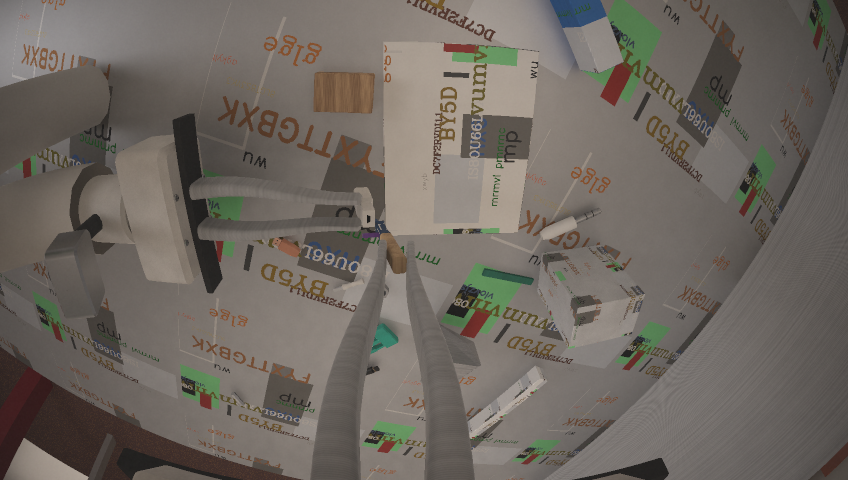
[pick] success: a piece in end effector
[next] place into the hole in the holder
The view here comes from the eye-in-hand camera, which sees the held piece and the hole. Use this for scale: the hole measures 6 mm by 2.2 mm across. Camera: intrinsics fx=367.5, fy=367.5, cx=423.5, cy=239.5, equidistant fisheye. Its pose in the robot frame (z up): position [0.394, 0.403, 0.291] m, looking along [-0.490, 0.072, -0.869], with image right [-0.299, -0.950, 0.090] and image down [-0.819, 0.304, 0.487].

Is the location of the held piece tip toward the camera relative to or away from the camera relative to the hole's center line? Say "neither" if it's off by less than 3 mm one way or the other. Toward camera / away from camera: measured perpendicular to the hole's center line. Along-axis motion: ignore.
neither

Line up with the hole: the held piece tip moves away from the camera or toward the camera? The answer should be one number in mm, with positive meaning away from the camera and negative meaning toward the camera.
-2.3
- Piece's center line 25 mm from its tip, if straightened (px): (383, 240)

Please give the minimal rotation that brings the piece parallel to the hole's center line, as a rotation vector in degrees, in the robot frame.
[-2, -11, -2]
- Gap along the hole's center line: 2.5 mm

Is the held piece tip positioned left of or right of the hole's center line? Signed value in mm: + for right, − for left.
3.8

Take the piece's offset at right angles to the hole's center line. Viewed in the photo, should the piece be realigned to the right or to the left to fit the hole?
Left
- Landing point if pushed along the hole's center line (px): (375, 219)

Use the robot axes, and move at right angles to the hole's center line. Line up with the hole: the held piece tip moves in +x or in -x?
+x

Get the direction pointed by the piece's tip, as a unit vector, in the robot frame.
[-0.13, 0.22, -0.97]
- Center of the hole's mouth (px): (368, 219)

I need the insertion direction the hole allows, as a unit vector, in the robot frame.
[0.06, 0.18, -0.98]

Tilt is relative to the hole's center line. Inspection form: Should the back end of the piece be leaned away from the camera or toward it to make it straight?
The back end should be leaned 11° away from the camera.

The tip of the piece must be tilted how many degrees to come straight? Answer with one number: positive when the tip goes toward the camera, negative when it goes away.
+11°
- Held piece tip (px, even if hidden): (376, 221)
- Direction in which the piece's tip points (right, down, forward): [-0.26, -0.30, 0.92]

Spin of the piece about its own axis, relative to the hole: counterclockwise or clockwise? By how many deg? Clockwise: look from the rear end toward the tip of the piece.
Unclear from this view: somewhere between 28 degrees clockwise and 6 degrees counterclockwise. I'd look again from closer, or from another side.
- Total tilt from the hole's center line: 11 degrees
